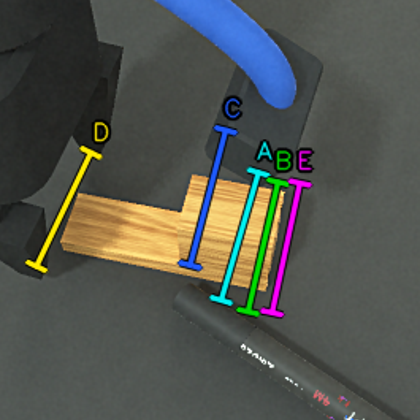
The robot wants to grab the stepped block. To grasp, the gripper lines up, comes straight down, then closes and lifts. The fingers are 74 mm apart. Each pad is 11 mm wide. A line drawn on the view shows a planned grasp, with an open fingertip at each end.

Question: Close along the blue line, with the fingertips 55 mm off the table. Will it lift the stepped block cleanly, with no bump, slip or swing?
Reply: No
